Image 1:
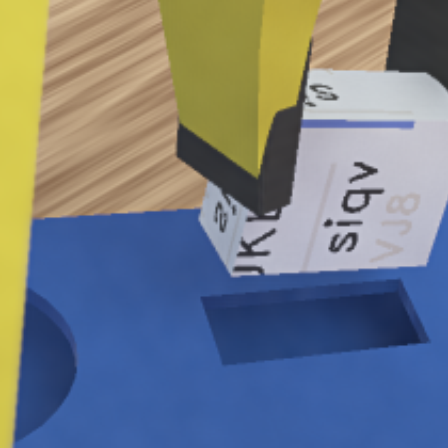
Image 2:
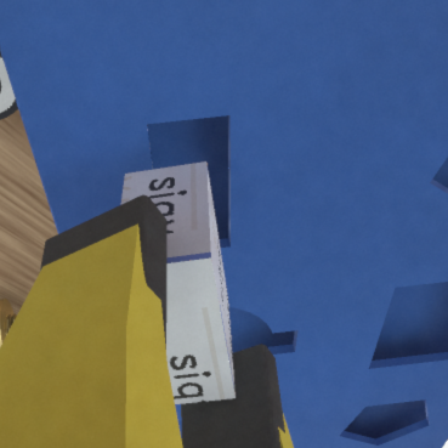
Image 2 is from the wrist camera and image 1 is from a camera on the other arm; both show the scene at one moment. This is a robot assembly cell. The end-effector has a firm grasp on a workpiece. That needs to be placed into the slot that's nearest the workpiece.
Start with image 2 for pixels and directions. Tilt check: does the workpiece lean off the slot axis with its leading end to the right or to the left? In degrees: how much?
5° right

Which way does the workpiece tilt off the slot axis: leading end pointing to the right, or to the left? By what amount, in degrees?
5° right

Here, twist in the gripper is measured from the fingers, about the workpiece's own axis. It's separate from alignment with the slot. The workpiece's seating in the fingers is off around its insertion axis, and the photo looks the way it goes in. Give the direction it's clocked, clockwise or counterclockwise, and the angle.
clockwise, 20°

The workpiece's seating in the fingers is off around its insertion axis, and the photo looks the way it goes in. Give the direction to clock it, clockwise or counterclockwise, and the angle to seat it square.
counterclockwise, 20°

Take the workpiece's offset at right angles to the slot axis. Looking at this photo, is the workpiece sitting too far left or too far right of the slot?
It's sitting too far left.

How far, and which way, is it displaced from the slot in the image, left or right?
4 mm left

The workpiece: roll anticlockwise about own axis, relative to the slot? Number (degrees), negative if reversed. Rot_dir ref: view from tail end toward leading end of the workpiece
6

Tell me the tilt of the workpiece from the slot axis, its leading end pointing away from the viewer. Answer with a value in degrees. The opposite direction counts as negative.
7

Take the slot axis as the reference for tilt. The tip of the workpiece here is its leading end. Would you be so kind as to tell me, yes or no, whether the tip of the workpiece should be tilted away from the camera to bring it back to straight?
No

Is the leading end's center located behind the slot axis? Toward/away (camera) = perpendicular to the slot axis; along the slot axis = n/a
Yes

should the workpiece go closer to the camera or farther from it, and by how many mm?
closer to the camera, 1 mm
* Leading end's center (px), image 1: x=314, y=243
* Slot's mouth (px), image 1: x=316, y=319
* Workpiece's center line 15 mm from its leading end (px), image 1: x=339, y=157
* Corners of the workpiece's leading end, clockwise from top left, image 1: x=198, y=219, x=387, y=214, x=425, y=265, x=231, y=276
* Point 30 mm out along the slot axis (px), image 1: x=348, y=162
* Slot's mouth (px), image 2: x=193, y=192
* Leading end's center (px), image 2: x=181, y=241
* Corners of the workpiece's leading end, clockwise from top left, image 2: x=125, y=173, x=206, y=161, x=228, y=298, x=161, y=306
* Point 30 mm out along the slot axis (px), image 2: x=211, y=308
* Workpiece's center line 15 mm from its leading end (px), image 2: x=181, y=296
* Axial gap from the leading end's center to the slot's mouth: 12 mm
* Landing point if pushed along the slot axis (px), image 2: x=175, y=198
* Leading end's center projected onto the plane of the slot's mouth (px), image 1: x=302, y=304
